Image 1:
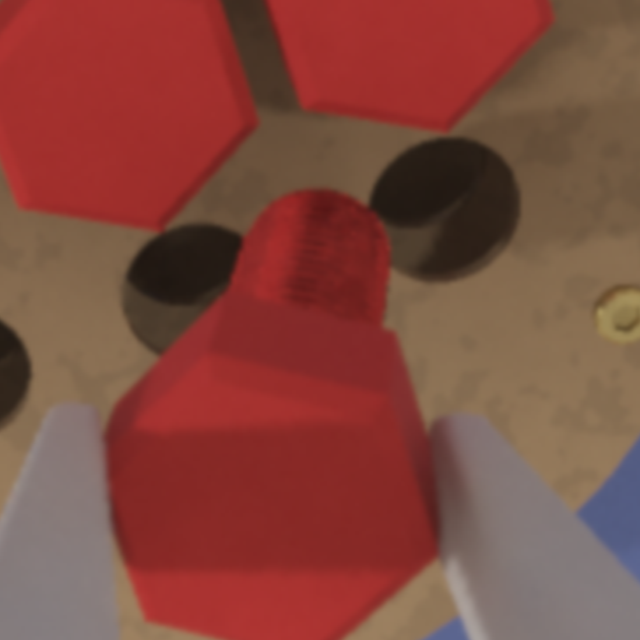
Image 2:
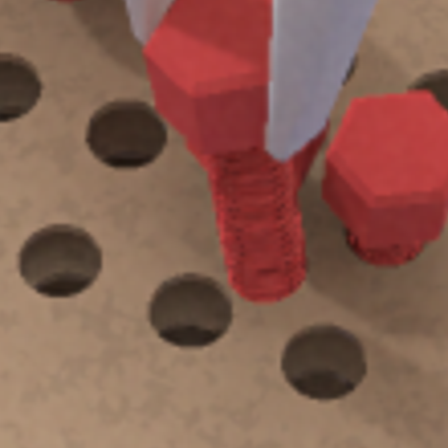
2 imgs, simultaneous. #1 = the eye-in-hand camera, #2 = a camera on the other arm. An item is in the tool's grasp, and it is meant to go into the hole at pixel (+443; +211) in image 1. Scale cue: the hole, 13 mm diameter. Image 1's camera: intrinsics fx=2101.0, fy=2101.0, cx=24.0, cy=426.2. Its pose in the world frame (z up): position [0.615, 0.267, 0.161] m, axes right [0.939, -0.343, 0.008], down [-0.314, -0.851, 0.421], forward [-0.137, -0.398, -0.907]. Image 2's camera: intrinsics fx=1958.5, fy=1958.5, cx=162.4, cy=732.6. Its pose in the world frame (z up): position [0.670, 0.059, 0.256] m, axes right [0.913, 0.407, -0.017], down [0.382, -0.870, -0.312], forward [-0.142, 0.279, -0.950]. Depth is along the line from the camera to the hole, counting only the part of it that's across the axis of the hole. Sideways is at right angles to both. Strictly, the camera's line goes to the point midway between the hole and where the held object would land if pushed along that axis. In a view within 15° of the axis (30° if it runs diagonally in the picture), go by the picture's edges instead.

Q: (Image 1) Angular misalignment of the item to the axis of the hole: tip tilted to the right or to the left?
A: right
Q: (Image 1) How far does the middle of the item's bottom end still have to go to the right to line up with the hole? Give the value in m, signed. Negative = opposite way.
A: +0.011
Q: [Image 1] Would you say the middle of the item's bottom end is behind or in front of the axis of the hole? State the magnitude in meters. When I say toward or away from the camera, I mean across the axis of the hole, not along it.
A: in front, 0.006 m
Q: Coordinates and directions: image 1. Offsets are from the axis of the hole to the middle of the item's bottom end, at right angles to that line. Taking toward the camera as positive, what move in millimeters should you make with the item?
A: -6 mm
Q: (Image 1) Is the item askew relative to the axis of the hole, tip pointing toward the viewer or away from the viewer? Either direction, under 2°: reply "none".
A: away
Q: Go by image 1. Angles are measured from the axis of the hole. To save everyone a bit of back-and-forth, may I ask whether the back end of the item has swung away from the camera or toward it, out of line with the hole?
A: Toward
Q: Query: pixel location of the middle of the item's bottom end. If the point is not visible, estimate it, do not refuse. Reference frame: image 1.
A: (317, 255)
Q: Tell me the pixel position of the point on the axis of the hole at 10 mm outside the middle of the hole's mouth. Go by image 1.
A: (467, 251)
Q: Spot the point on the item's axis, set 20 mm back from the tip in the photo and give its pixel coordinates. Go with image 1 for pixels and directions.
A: (297, 349)
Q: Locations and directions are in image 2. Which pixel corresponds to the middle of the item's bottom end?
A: (268, 273)
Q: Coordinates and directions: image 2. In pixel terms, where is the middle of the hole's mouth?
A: (324, 362)
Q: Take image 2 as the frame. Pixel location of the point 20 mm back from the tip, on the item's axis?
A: (251, 179)
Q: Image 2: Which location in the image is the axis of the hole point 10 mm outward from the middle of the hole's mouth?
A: (328, 328)
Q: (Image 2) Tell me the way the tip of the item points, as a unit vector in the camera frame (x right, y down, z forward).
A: [0.16, 0.44, 0.88]
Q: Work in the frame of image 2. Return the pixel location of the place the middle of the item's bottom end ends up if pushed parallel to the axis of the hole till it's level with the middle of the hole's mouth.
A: (265, 312)
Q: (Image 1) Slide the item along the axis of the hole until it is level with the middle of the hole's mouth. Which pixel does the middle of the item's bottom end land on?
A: (299, 210)
